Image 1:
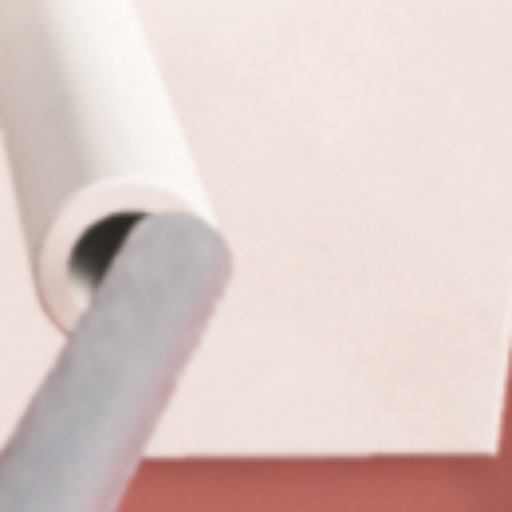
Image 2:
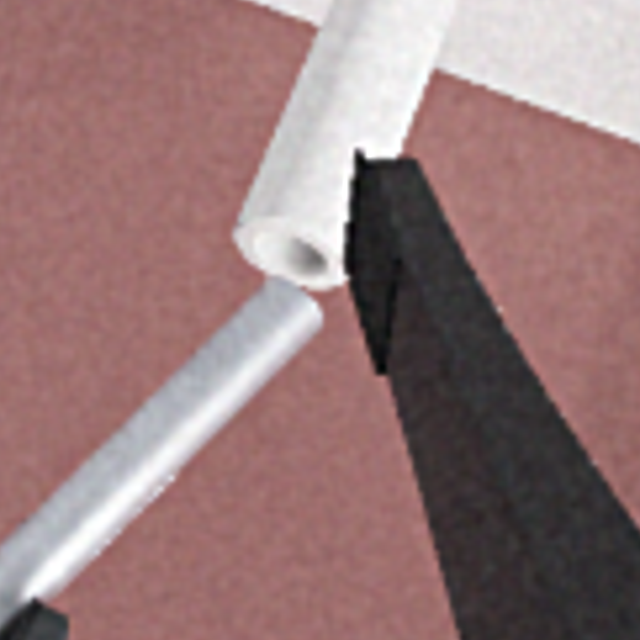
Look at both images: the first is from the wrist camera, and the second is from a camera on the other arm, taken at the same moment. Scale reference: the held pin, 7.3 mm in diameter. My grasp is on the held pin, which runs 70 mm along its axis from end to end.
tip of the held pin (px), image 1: [178, 261]
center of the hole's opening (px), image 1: [128, 268]
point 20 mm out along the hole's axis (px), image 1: [166, 396]
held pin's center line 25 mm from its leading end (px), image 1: [73, 451]
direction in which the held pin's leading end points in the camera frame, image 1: [0.33, -0.53, 0.78]
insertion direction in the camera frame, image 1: [-0.03, -0.49, 0.87]
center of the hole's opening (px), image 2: [290, 255]
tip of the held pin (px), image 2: [296, 300]
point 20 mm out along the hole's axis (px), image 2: [225, 416]
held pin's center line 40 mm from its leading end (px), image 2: [23, 574]
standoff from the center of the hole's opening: 6.4 mm
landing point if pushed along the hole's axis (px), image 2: [316, 250]
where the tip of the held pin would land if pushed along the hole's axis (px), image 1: [165, 225]
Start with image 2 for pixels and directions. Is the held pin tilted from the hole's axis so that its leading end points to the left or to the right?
right
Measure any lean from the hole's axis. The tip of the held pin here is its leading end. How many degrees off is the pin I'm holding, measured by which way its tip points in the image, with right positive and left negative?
21.2°
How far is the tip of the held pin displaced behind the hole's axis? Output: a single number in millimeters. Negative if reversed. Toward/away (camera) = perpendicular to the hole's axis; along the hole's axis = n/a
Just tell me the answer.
-3.2
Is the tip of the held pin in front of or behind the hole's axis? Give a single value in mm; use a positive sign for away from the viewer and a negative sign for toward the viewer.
-3.2
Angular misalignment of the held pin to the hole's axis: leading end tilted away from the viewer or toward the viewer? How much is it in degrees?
toward, 5.2°
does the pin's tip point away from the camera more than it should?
no
